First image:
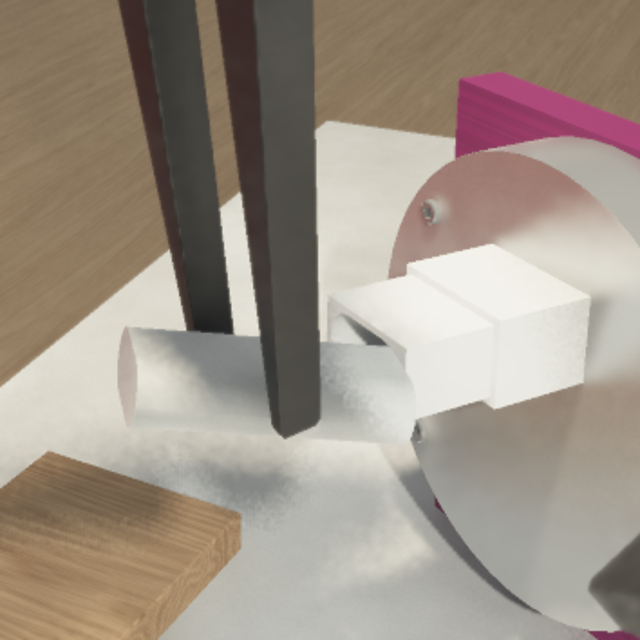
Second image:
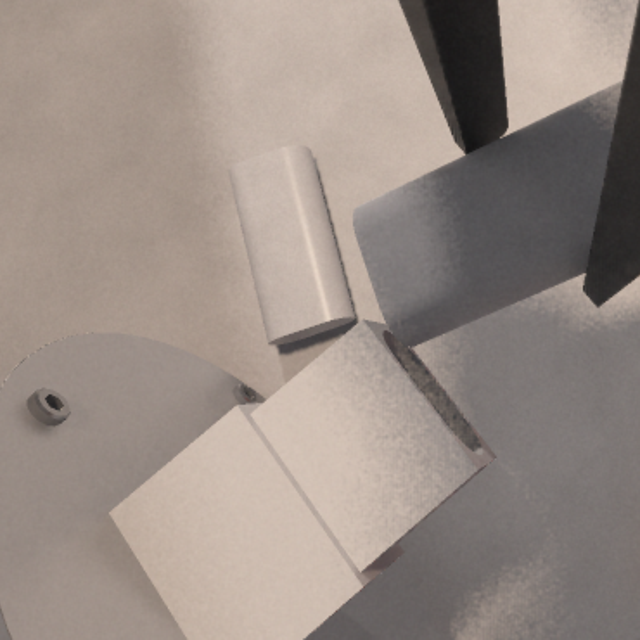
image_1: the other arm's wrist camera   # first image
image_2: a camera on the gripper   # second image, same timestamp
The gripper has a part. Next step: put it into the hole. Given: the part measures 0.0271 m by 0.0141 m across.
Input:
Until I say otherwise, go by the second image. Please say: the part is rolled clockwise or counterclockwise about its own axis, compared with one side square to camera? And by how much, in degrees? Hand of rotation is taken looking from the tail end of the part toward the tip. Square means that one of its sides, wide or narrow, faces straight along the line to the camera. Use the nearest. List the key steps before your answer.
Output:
Across its tip, its midline runs from (363, 207) to (411, 346)
Square to the camera, that would run from (355, 206) to (418, 343)
So it's rolled about 15° clockwise
=> clockwise, 15 degrees

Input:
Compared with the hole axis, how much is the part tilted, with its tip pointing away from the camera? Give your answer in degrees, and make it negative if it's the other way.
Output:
14

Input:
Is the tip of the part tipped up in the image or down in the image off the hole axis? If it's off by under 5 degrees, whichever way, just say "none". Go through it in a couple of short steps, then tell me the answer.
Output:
Tip at (387, 275)
30 mm back along its center line: (539, 206)
If it were straight, that would be at (516, 166)
The difference has a component of 47.0 px down in the image
At about 5.74 px/mm, that's 47.0 / 5.74 = 8.2 mm
Its tail end leans asin(8.2 / 30) = 16° that way, so its tip points up in the image
=> up

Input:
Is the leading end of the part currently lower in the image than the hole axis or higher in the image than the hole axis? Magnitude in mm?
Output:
higher, 20.6 mm

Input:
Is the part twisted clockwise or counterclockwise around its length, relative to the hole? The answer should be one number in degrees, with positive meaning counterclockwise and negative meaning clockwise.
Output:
-1

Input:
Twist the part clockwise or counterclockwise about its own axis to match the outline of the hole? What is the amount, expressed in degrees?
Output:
counterclockwise, 1 degree

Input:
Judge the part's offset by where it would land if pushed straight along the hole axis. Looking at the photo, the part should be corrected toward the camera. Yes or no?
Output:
Yes

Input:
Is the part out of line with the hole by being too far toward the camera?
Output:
No
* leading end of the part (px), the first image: (394, 394)
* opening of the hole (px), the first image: (364, 356)
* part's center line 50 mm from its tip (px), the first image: (162, 378)
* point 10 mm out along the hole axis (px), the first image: (326, 366)
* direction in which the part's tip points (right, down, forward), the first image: [0.97, 0.11, 0.20]
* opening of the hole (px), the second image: (432, 391)
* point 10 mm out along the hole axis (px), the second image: (477, 353)
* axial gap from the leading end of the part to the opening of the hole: 6.5 mm
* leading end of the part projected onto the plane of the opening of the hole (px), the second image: (358, 299)
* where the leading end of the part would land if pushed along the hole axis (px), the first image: (419, 387)

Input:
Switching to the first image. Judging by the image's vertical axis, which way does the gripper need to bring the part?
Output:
Up

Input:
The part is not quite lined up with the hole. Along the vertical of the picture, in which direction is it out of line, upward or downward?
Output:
Downward
